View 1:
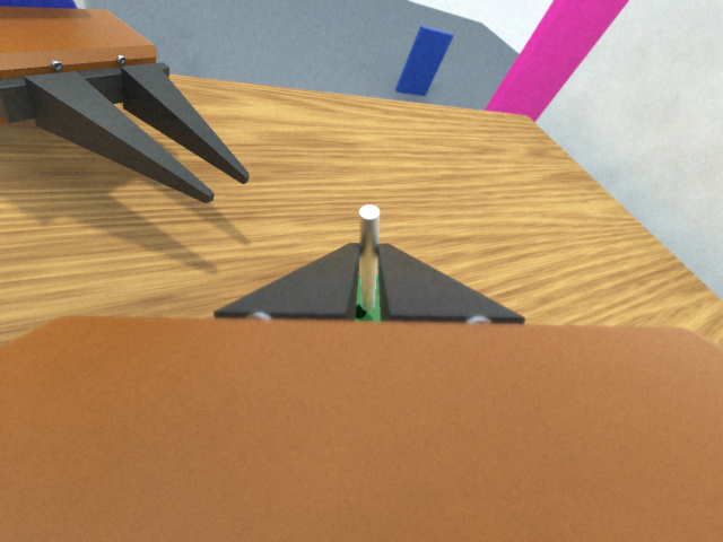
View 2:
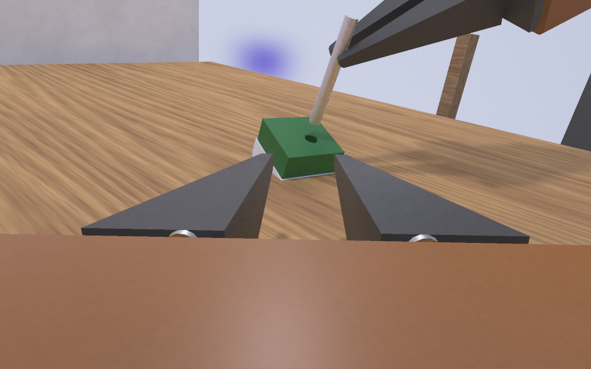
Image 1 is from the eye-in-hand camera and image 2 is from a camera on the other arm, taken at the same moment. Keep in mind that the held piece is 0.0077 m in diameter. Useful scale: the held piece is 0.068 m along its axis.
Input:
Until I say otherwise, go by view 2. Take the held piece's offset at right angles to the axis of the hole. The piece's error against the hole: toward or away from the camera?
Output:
Away
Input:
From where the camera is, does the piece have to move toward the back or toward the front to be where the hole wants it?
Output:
front
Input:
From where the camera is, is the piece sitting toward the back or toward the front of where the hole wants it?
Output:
back
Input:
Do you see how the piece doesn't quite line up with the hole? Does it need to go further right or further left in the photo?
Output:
It needs to go further right.
